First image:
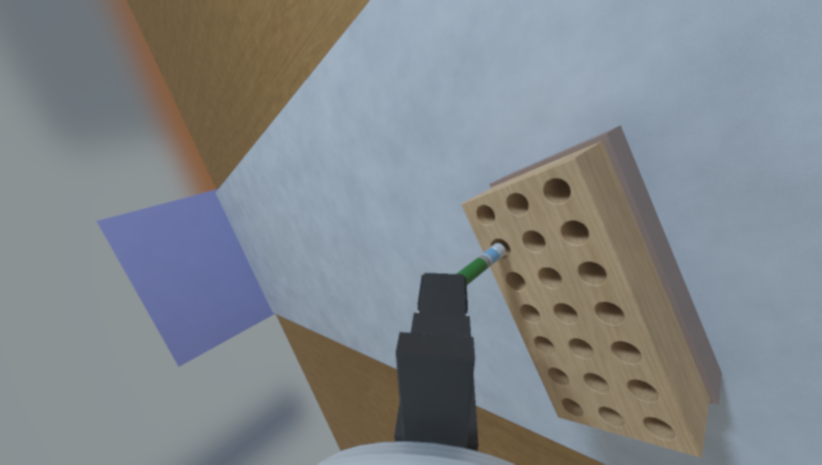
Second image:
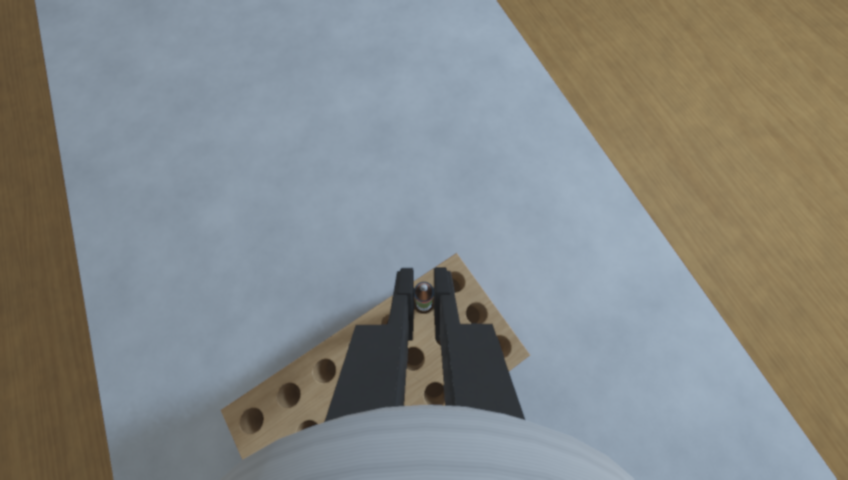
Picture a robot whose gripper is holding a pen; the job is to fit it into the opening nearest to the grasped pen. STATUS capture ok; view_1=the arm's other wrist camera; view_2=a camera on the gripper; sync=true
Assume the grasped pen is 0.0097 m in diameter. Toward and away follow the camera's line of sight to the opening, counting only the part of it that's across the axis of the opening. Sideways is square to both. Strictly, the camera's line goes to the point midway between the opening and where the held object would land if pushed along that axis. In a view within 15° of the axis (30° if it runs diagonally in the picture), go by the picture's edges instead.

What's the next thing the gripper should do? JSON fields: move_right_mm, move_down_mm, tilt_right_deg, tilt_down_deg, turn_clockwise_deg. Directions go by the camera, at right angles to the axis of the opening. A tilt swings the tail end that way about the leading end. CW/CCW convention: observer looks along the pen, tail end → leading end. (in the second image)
{"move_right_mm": -0.1, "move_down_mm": -0.3, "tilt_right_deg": 0, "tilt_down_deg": 0, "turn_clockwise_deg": 0}

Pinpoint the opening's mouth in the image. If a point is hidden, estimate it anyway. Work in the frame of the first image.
(500, 248)

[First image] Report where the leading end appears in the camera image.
(499, 249)

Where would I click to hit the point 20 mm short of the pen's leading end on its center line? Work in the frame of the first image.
(484, 261)

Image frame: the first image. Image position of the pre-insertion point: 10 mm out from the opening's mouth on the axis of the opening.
(492, 254)

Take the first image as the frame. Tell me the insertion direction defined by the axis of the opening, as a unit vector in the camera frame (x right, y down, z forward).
[0.70, -0.37, 0.61]

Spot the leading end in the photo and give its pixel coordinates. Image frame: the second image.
(423, 303)

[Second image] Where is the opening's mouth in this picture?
(423, 303)

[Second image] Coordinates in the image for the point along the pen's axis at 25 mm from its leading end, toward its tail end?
(423, 299)

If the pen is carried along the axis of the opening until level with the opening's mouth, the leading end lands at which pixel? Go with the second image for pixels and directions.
(423, 303)

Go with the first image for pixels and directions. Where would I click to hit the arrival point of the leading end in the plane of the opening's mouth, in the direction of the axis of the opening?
(500, 248)
